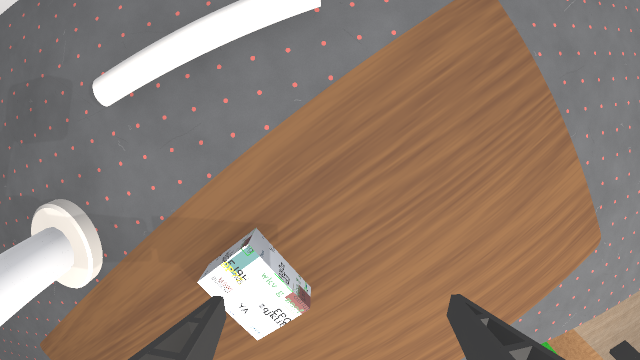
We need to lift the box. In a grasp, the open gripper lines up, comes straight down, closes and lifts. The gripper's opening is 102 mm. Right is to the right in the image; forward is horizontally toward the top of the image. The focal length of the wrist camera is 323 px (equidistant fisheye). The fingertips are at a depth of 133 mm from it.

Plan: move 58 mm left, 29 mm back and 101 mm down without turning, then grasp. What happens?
It slips out as the fingers close.
